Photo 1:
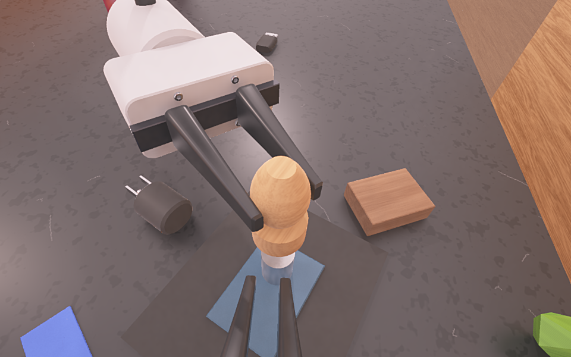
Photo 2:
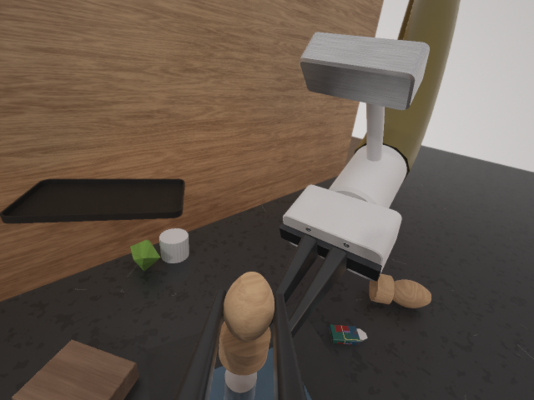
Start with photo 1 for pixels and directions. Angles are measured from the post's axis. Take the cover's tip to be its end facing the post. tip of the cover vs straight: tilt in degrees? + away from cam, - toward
+2°
